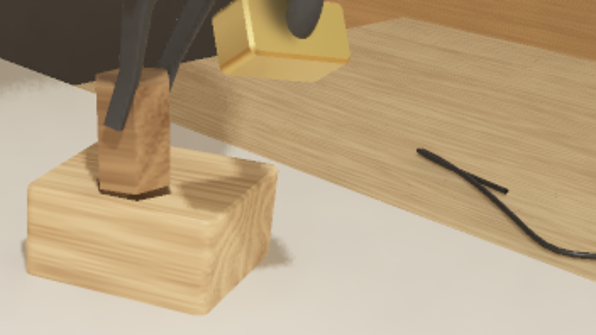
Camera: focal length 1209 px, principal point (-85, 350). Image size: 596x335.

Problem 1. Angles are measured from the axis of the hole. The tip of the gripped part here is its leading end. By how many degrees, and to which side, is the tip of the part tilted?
4° to the right
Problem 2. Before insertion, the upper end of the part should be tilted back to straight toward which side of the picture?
Right
